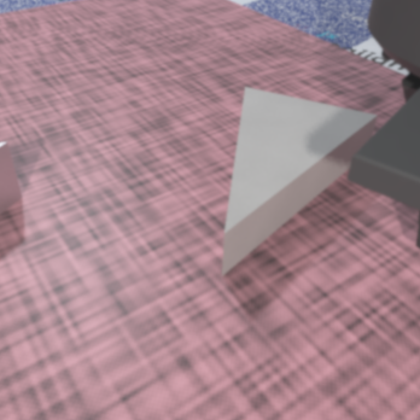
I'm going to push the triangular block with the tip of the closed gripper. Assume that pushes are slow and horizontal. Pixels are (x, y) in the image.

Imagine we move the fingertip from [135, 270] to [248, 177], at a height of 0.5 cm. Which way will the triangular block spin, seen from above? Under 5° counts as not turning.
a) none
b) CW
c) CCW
c
